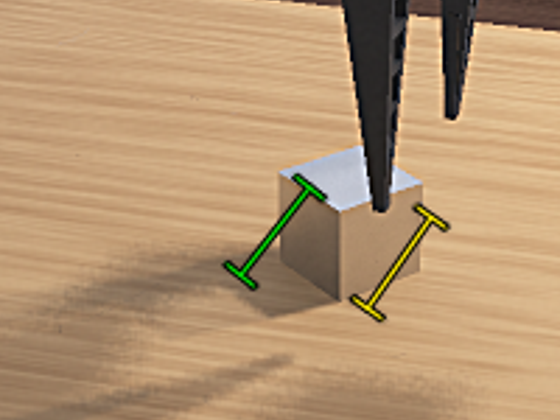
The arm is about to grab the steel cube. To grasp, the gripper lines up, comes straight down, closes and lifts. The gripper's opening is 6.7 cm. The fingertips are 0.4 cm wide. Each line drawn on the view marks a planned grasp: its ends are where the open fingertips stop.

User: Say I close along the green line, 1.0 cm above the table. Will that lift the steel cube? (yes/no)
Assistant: no
